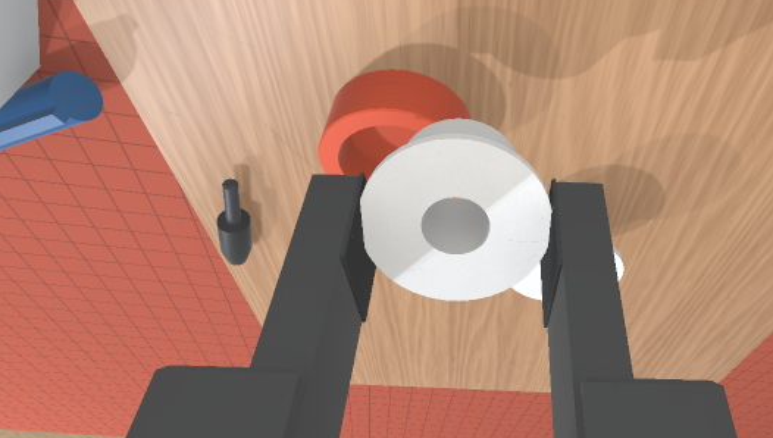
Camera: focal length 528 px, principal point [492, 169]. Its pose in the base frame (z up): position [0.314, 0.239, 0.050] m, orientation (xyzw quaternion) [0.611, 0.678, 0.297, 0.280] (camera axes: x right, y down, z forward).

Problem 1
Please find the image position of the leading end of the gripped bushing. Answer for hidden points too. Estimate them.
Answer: [460, 174]
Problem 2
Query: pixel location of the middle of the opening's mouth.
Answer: [394, 165]
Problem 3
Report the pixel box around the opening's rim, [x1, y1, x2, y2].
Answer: [338, 125, 450, 200]
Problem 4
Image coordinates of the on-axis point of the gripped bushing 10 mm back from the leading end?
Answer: [457, 200]
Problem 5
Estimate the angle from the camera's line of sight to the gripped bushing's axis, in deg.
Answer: 29
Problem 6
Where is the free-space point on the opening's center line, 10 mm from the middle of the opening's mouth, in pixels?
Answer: [388, 199]
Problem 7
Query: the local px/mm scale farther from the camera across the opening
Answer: 2.8
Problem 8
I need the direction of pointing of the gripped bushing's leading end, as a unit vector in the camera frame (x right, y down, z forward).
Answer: [-0.01, -0.47, 0.88]
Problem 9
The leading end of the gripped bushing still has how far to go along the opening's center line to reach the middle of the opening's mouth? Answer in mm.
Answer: 12.3 mm
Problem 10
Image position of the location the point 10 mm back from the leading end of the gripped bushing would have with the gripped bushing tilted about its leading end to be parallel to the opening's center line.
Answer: [456, 214]
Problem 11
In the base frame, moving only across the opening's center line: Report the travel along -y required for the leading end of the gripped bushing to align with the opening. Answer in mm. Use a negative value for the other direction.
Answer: 15.5
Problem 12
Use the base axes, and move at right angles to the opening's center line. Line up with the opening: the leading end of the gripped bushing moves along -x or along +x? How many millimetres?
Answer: 12.7 mm +x
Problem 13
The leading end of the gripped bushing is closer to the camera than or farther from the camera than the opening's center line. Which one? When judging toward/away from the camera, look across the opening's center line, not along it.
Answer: Closer
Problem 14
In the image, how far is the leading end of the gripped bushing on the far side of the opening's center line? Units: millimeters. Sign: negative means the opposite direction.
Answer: -14.0
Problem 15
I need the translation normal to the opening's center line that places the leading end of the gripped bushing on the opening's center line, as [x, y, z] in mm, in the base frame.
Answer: [12.7, -15.5, 0.0]
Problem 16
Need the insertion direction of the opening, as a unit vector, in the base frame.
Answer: [0.00, 0.00, -1.00]
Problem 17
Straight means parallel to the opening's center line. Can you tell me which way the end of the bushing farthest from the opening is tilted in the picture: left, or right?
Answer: Left
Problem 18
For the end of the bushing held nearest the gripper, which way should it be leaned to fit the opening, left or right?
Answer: right
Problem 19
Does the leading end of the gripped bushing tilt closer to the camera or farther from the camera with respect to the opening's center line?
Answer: Farther
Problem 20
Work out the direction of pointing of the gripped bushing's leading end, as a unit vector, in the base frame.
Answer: [0.34, 0.00, -0.94]
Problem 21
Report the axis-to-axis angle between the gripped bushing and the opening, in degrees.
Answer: 20
